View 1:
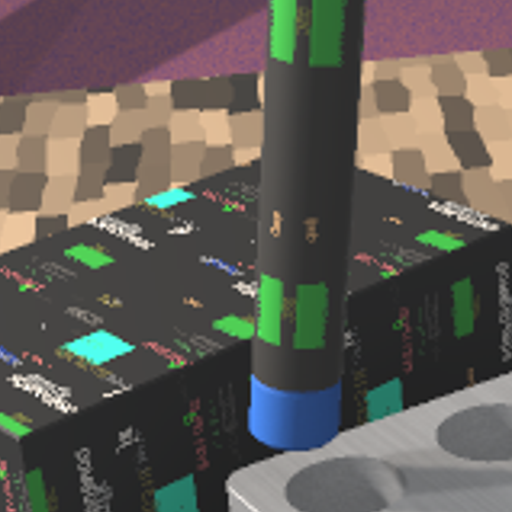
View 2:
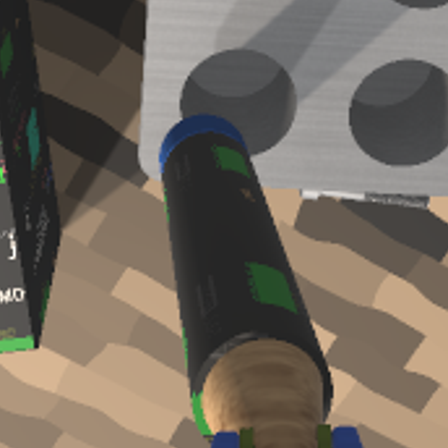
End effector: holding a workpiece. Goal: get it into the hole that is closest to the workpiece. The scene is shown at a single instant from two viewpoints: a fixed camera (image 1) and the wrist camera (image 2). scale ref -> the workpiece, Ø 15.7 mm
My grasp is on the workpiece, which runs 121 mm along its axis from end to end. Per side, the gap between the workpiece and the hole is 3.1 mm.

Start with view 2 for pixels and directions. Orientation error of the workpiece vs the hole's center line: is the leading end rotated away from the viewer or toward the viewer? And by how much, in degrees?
7° away
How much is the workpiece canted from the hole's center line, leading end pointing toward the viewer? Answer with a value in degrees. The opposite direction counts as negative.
-7
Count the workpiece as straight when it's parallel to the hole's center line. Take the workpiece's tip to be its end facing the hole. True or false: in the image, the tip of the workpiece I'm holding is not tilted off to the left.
False
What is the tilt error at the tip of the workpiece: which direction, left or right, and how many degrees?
Left, 4°
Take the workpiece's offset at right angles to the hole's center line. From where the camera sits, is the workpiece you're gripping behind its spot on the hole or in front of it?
Behind
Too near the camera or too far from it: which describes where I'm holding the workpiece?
Too far from it.
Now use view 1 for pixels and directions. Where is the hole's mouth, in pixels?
(346, 486)
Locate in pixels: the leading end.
(293, 433)
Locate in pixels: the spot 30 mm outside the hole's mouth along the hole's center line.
(331, 337)
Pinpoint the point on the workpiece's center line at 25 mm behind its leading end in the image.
(300, 305)
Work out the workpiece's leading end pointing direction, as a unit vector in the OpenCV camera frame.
[-0.07, 0.89, 0.45]
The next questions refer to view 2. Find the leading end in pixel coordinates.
(202, 155)
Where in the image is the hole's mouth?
(238, 104)
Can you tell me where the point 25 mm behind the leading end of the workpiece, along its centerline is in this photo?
(214, 201)
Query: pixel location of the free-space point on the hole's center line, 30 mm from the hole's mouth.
(245, 174)
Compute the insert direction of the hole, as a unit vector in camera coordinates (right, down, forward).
[-0.09, -0.30, 0.95]
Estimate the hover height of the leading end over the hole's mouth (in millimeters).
10
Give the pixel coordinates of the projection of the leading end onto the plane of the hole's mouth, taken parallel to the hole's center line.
(202, 131)
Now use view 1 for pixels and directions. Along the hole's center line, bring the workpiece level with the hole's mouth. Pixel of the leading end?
(299, 483)
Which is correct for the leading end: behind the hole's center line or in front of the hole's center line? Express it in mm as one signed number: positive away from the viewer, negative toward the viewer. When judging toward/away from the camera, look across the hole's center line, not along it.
3
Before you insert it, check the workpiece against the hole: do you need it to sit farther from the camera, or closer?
Closer
